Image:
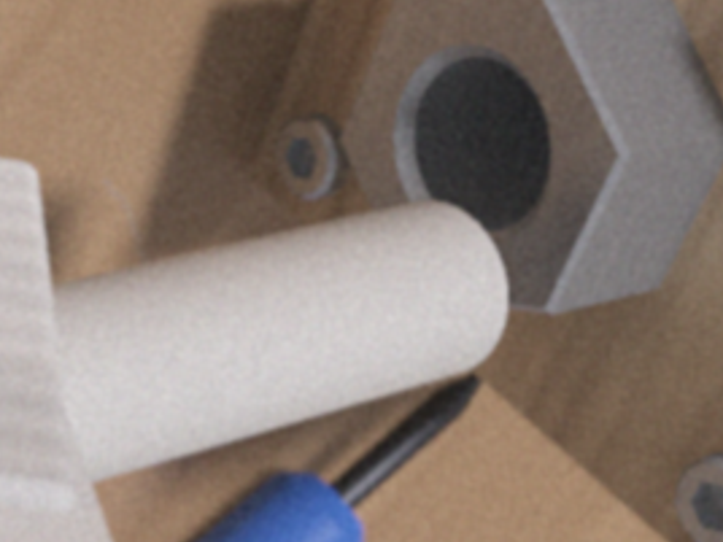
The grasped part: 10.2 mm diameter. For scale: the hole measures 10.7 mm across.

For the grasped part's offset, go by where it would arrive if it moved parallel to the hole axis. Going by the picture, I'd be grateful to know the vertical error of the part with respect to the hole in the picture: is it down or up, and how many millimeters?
Down, 8 mm
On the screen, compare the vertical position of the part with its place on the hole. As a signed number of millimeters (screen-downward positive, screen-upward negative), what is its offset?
+8 mm
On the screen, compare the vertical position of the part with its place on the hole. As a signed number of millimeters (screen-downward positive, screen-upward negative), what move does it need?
-8 mm
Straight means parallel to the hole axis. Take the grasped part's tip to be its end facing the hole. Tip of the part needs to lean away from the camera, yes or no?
No
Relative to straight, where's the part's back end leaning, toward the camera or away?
It's leaning toward the camera.
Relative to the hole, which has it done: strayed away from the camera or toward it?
toward
